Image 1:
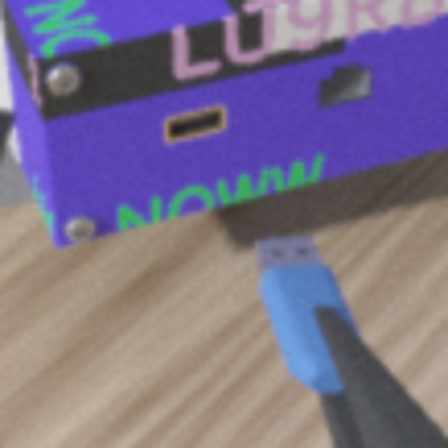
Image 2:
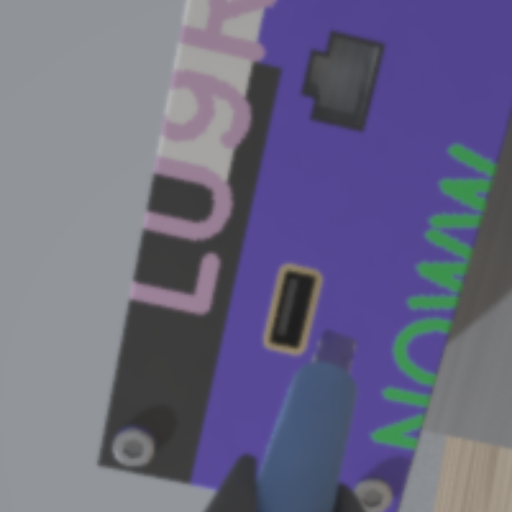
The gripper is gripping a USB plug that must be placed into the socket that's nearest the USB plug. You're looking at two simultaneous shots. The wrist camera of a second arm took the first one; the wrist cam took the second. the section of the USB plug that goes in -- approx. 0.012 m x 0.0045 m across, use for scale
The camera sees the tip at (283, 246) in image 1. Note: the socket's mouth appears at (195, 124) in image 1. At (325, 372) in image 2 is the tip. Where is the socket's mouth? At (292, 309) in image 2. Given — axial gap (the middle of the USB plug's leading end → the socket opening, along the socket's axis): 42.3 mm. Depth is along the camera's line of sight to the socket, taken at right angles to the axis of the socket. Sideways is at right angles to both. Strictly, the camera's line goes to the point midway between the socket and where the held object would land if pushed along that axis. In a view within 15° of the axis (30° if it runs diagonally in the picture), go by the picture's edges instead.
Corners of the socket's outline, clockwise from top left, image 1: (167, 121), (221, 108), (222, 127), (169, 139)
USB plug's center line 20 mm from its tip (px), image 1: (305, 304)
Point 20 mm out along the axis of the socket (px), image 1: (226, 176)
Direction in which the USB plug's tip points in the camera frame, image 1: [-0.24, -0.50, 0.83]
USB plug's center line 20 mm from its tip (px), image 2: (305, 446)
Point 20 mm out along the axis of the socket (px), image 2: (294, 346)
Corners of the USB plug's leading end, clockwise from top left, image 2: (324, 327), (357, 339), (327, 416), (295, 404)
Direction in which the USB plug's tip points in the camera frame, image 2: [0.13, -0.46, 0.88]
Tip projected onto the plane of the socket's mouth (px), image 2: (315, 289)
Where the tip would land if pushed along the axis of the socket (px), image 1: (213, 130)

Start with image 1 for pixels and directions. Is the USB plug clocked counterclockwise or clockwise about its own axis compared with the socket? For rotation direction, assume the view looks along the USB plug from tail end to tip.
Clockwise

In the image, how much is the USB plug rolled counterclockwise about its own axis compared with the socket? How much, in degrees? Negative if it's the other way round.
-5.9

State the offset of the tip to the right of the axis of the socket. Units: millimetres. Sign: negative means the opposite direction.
2.8

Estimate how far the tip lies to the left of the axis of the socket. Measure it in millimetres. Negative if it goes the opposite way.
-2.8

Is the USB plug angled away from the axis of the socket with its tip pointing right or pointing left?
Right

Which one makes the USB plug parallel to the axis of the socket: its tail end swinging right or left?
Right

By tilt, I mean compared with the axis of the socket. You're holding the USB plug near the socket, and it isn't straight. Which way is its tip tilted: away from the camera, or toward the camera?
away

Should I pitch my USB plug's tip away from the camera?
No.

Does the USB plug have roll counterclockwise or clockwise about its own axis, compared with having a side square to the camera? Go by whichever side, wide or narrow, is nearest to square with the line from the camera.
Clockwise

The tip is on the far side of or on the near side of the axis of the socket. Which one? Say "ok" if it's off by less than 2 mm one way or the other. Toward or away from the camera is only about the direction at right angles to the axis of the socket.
Far side

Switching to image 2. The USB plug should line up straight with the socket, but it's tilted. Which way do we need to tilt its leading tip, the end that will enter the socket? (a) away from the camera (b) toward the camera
a

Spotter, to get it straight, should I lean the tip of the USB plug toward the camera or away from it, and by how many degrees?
Away from the camera, 6.4°
